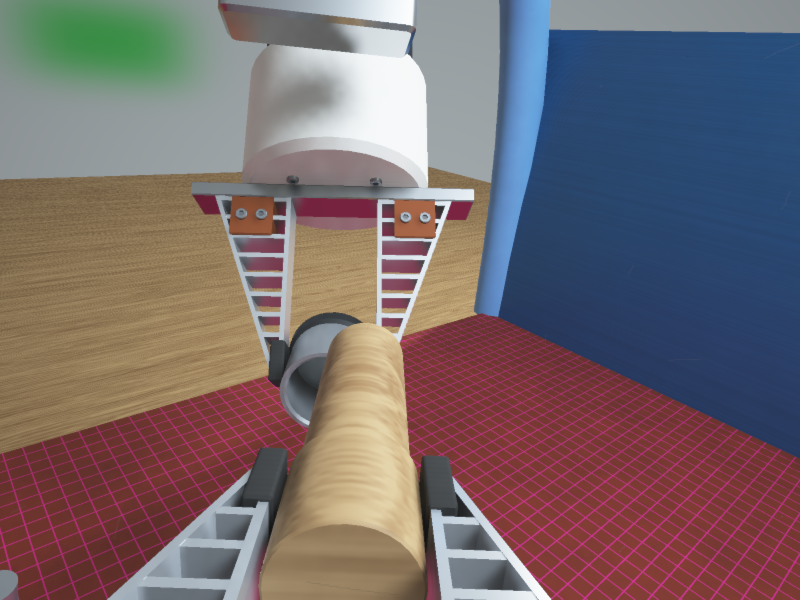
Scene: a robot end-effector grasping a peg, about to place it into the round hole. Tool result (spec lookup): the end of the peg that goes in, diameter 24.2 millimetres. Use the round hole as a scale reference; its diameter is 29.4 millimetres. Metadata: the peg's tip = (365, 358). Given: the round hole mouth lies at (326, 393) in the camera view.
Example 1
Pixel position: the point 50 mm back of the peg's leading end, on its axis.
(357, 443)

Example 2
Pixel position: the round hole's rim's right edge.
(365, 398)

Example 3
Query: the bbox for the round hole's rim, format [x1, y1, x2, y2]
[286, 358, 365, 426]

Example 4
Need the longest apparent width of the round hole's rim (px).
80 px

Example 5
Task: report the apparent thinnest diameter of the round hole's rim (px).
67 px

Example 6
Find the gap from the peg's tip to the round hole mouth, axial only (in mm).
18.3 mm

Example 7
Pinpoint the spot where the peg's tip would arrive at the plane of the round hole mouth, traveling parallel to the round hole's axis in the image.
(367, 333)

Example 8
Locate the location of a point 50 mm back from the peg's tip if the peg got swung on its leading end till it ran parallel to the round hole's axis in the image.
(356, 459)

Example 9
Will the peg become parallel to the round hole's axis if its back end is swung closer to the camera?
no

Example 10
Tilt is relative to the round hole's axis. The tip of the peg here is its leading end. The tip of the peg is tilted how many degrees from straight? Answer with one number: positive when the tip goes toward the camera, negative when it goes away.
-5°

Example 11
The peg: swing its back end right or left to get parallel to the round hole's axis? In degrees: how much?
right, 1°

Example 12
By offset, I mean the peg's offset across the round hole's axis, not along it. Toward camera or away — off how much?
27.0 mm toward the camera.

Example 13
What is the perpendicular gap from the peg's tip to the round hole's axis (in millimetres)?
29.3 mm
